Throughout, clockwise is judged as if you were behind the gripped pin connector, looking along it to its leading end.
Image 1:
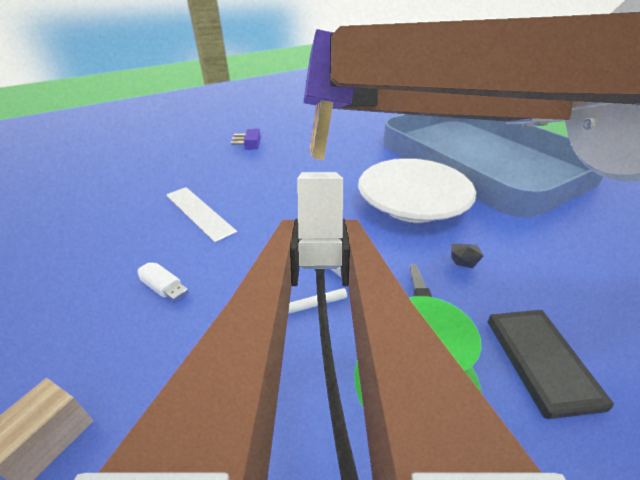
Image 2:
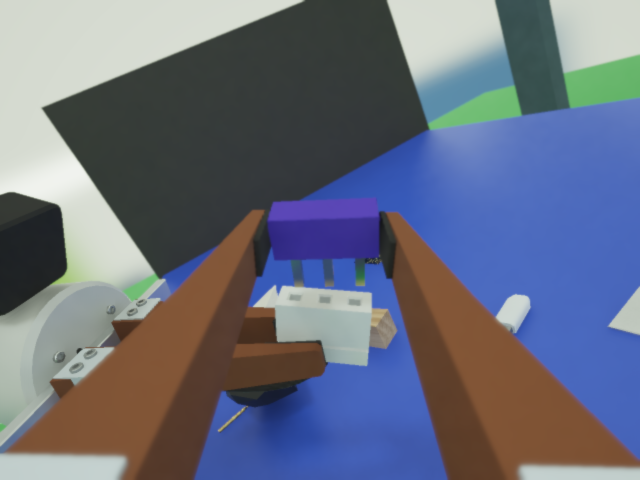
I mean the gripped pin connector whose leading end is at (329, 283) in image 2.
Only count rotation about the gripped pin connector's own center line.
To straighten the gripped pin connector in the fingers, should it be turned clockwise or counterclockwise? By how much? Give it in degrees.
Counterclockwise, 2.4°
